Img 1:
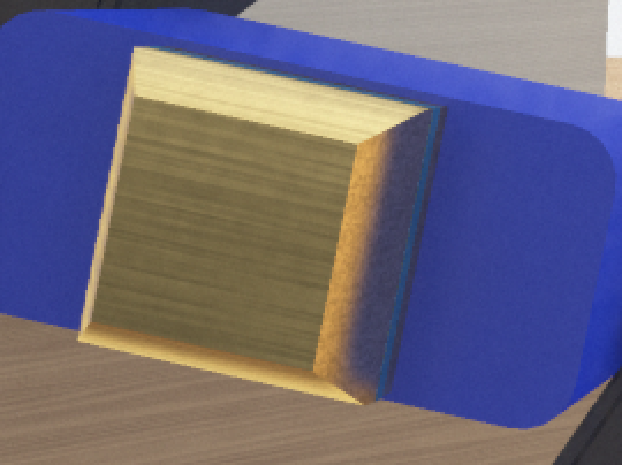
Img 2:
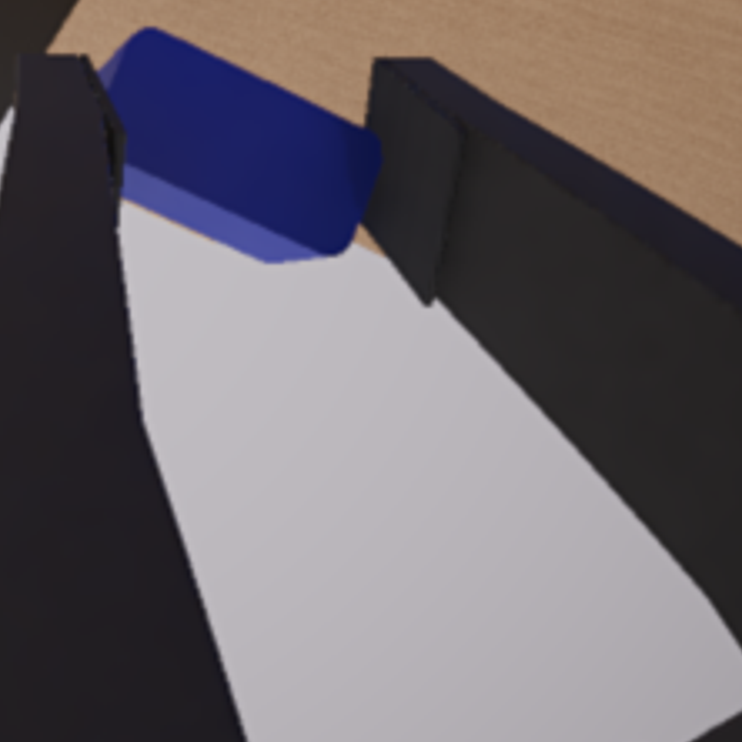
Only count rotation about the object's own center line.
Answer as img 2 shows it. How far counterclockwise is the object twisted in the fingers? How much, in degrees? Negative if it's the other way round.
-25

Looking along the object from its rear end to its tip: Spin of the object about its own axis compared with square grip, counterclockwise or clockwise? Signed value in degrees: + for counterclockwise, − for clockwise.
-25
